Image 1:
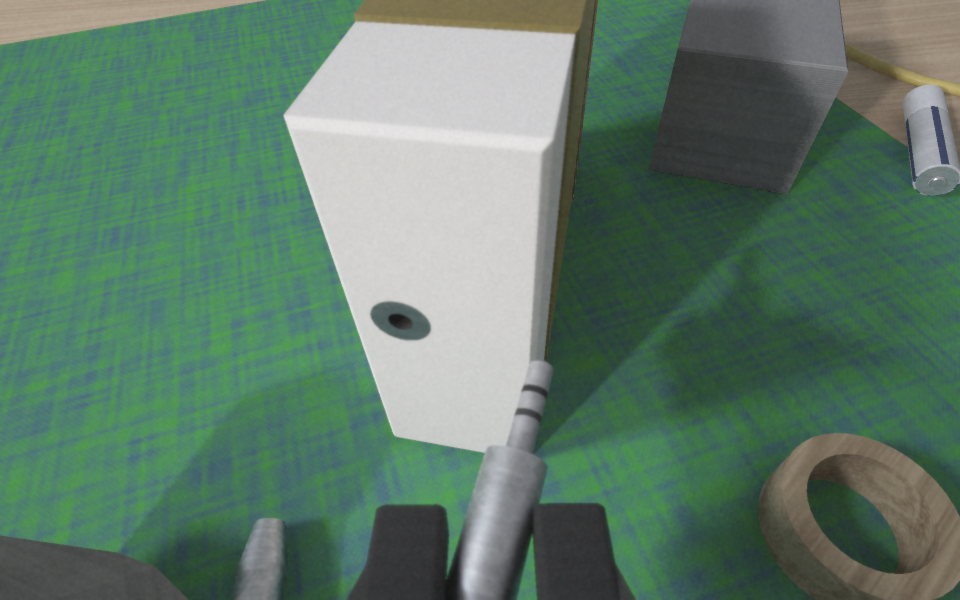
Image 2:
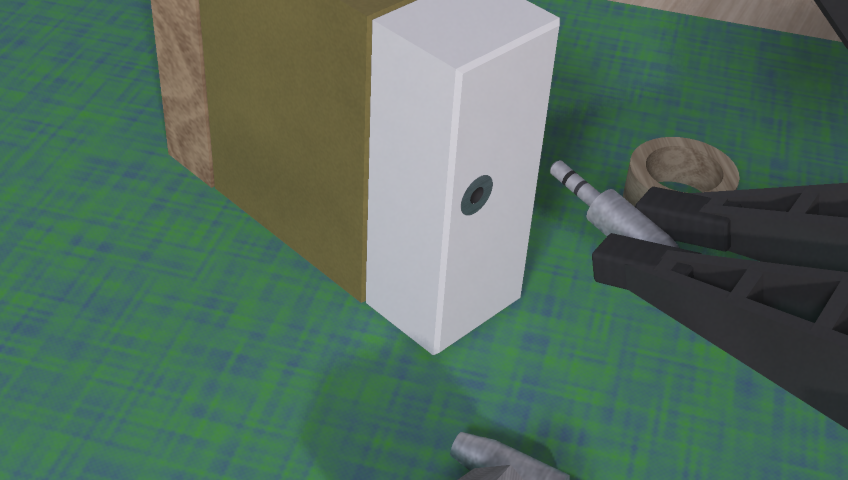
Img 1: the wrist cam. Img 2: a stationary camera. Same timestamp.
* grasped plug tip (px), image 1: [542, 364]
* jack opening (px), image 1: [400, 321]
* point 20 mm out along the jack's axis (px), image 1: [353, 448]
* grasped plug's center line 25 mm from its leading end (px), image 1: [492, 549]
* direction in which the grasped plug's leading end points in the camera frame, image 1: [0.29, -0.80, 0.53]
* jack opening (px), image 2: [476, 195]
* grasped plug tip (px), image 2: [554, 165]
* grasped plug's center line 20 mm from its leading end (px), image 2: [622, 222]
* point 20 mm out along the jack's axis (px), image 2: [552, 245]
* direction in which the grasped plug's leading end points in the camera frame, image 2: [-0.62, -0.60, 0.51]
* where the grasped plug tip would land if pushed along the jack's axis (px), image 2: [545, 160]
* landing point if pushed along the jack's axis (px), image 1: [544, 349]
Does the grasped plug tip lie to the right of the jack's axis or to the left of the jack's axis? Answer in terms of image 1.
right
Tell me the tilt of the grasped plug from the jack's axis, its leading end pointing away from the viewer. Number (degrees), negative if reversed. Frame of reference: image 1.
-6
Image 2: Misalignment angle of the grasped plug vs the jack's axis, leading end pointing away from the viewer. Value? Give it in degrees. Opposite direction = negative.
0
